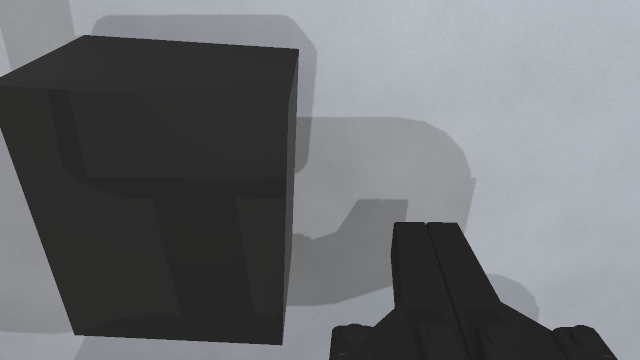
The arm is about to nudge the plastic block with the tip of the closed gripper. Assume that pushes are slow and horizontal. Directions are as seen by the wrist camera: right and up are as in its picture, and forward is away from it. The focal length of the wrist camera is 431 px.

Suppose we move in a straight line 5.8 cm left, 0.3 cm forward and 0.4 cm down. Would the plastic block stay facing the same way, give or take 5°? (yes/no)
no

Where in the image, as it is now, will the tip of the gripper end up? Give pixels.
(200, 252)

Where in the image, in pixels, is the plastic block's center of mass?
(185, 193)

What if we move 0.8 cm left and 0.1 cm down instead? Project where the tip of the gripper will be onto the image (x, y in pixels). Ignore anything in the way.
(391, 244)

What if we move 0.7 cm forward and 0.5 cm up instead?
(417, 218)
